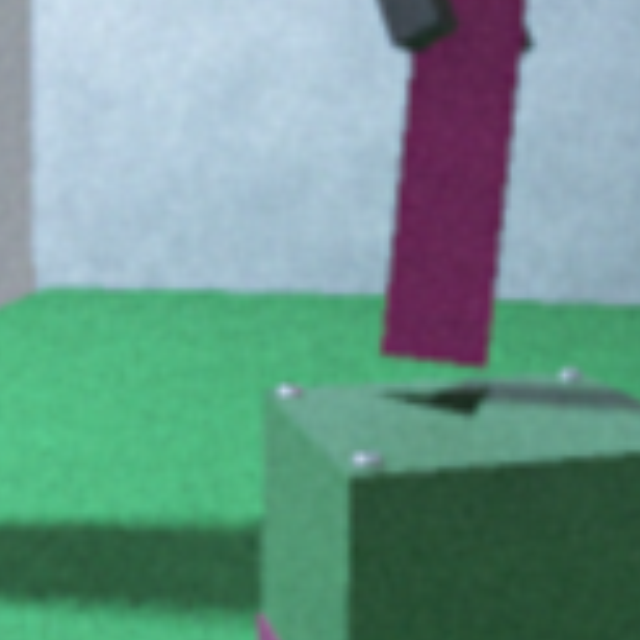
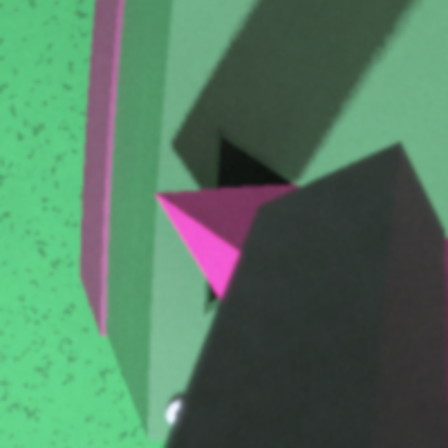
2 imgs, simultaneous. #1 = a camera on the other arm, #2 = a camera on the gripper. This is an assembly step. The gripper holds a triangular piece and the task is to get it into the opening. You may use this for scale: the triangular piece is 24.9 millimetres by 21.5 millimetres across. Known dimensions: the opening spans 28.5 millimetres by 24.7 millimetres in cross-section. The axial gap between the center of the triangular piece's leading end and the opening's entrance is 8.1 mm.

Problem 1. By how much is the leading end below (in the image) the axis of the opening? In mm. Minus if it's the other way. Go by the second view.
-1.3
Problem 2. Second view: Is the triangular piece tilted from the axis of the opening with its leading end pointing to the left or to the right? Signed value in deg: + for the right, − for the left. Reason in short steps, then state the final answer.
Leading end at [233, 233]
10 mm back along its center line: [250, 244]
If it were straight, that would be at [250, 250]
The difference has a component of 1.2 px to the right
At about 6.61 px/mm, that's 1.2 / 6.61 = 0.2 mm
Its back end leans asin(0.2 / 10) = 1° that way, so its leading end points to the left
Final answer: -1
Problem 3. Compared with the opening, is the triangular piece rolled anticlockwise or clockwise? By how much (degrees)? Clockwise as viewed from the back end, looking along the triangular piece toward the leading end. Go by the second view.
Anticlockwise, 34°
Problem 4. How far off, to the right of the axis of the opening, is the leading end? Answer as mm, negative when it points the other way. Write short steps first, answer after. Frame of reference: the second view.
Leading end at [233, 233], opening at [263, 223]
Gap along the axis ≈ 8.1 mm
Pushed straight in, it lands at [221, 221]
Its miss has a component of 41.8 px to the left
Scale that way ≈ 5.89 px/mm
Offset = 41.8 / 5.89 = 7.1 mm
Final answer: -7.1
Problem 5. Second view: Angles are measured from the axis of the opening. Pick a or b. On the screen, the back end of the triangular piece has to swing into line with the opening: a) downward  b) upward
a
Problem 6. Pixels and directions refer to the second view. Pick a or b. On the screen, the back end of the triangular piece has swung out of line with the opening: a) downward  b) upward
b
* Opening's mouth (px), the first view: [444, 398]
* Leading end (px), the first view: [435, 357]
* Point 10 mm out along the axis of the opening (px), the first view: [446, 355]
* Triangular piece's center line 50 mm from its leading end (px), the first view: [458, 141]
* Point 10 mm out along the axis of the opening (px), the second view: [280, 238]
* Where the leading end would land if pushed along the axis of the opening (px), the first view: [434, 391]
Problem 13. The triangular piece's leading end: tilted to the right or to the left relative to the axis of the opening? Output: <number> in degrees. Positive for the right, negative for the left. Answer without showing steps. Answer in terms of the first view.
-4
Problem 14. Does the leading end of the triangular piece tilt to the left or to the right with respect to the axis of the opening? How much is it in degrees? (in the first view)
Left, 4°
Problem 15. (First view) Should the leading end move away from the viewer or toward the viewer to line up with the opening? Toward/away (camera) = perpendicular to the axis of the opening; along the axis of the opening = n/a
Toward
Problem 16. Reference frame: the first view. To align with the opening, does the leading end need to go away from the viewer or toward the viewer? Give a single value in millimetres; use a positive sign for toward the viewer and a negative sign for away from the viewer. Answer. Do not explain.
6.8
